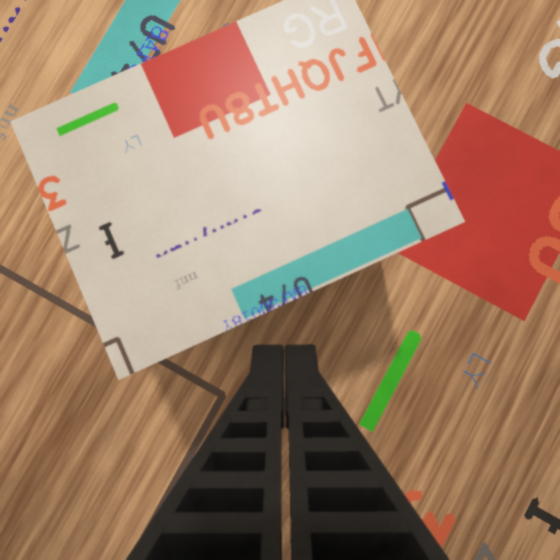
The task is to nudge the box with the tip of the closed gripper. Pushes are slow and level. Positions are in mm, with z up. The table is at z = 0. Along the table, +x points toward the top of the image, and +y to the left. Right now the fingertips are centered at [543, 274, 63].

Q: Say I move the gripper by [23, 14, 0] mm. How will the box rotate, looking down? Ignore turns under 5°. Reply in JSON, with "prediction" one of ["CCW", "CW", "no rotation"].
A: {"prediction": "CW"}

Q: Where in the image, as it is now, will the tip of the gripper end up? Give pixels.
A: [237, 272]

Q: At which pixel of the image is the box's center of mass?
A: [248, 209]

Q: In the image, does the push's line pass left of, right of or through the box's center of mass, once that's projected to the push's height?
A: Left of it

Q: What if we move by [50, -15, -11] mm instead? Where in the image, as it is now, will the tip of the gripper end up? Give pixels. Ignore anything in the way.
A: [330, 194]

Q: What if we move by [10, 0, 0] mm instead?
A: [284, 318]
